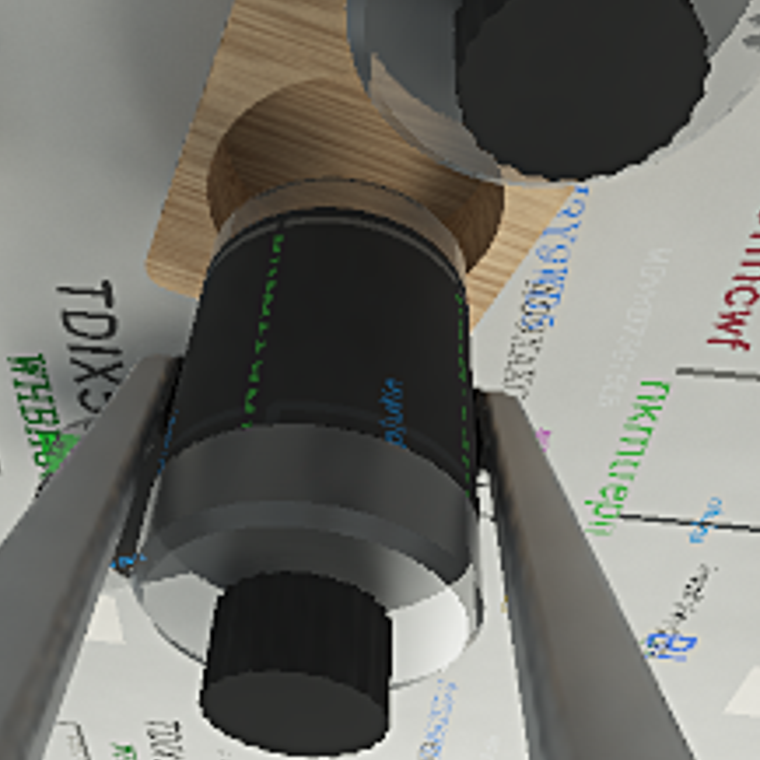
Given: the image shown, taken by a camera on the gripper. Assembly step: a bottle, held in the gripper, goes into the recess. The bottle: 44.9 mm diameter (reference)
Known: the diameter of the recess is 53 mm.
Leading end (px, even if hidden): (336, 272)
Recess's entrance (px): (352, 204)
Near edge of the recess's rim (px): (365, 75)
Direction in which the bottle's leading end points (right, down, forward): [0.12, -0.65, 0.75]
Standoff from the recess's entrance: 10 mm
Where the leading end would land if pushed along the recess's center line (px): (340, 236)
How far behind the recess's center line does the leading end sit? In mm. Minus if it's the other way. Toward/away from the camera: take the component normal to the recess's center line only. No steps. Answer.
+8
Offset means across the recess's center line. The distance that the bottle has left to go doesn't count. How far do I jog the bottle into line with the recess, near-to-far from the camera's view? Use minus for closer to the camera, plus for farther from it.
-8 mm
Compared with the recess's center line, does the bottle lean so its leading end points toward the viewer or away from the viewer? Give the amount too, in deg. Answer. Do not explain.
0.0°
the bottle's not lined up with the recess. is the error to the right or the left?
to the left
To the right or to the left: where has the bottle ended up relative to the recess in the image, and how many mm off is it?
To the left, 2 mm
